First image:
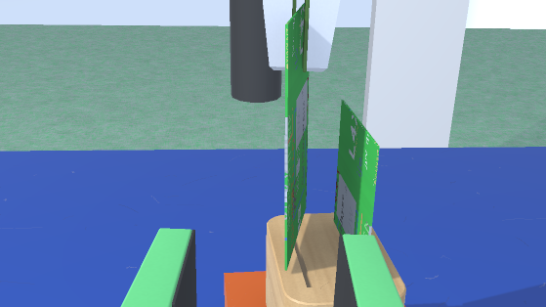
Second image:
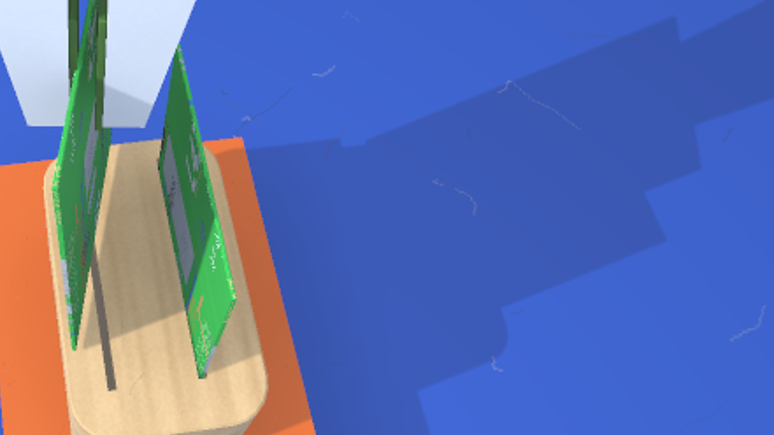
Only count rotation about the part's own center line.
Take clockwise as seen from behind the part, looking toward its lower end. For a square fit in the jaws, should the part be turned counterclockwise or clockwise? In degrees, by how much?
8° counterclockwise
